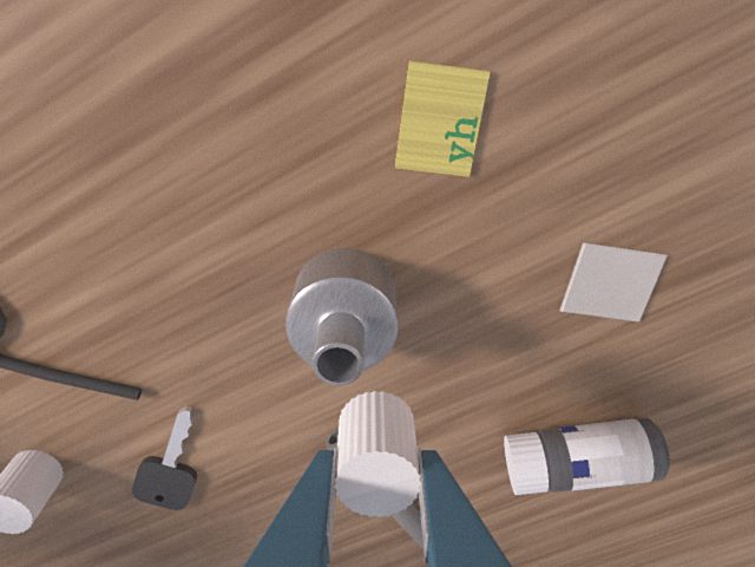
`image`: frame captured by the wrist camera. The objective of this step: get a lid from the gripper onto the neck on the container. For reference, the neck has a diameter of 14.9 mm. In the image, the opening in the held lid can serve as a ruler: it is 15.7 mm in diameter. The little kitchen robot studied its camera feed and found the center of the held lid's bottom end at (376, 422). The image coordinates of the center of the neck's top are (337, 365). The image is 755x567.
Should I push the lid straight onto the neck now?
No. Tilt the lid's rear end 2.2° away from the camera, pivoting on its leading end. Shift the lid 12 mm left and 12 mm towards the camera. Then guide it straight on.
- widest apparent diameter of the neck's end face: 51 px
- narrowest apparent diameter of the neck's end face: 42 px
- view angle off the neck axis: 35.1°
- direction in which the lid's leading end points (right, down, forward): [-0.01, -0.41, 0.91]
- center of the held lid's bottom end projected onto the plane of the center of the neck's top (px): (376, 400)
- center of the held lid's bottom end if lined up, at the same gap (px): (335, 385)
